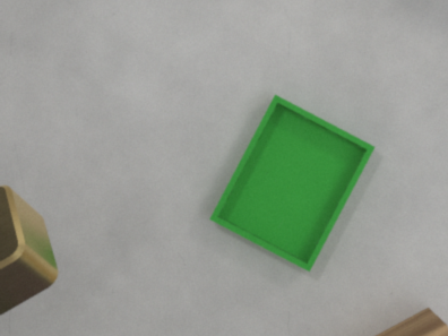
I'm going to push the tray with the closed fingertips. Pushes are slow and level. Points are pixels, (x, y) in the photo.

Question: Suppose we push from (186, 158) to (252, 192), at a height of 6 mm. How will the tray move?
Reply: It slides, and turns counterclockwise by about 10° (seen from above).
